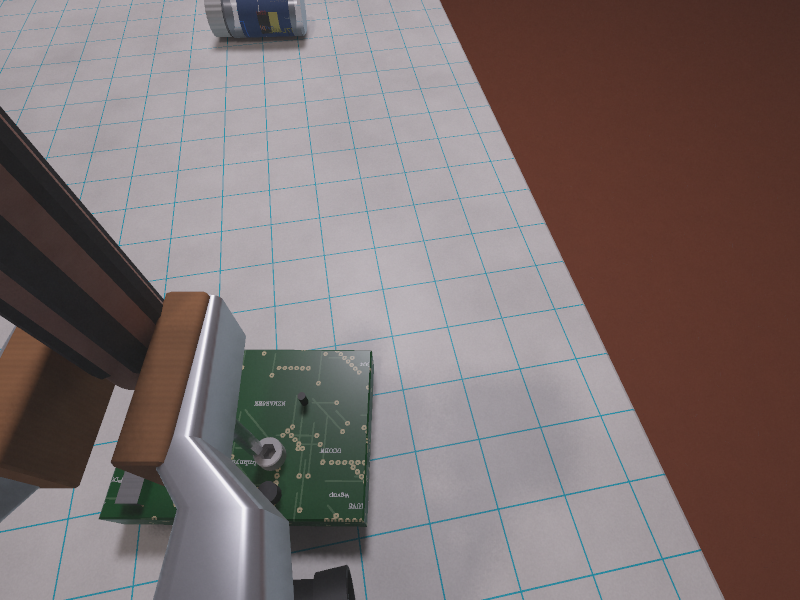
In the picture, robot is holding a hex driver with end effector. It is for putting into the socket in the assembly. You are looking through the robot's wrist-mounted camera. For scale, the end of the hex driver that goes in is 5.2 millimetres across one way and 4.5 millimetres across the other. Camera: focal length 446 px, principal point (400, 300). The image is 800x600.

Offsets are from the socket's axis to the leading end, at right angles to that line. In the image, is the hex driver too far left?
Yes
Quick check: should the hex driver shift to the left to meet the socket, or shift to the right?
It should shift to the right.
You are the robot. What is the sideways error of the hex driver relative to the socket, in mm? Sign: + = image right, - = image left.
-3.2 mm
